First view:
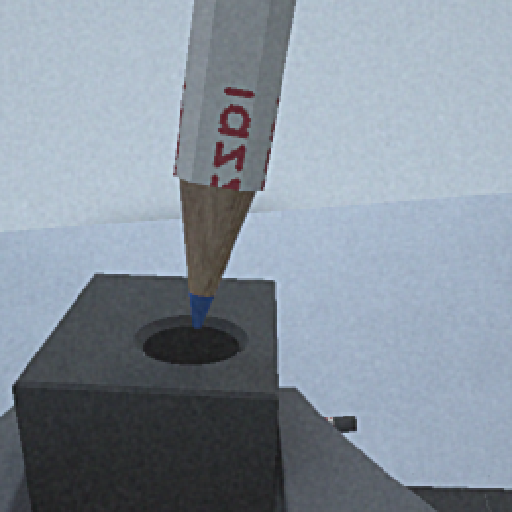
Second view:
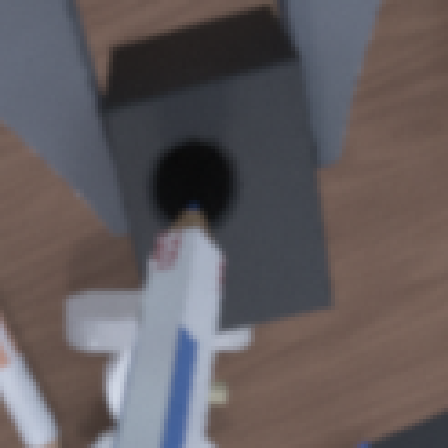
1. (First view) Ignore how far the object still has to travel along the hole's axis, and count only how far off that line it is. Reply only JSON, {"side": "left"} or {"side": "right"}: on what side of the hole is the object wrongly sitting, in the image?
{"side": "right"}
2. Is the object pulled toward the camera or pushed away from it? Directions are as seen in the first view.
pushed
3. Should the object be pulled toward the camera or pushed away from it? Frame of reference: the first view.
pulled
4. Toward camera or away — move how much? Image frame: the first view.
3 mm toward the camera.
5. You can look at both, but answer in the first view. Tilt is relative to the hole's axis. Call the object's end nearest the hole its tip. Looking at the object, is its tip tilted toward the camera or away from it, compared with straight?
toward
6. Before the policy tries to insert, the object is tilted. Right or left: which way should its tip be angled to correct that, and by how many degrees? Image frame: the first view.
Right, 8.3 degrees
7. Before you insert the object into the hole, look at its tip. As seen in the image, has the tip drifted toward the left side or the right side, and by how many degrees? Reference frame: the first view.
The left side, 8.3 degrees
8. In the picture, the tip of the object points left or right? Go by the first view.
left
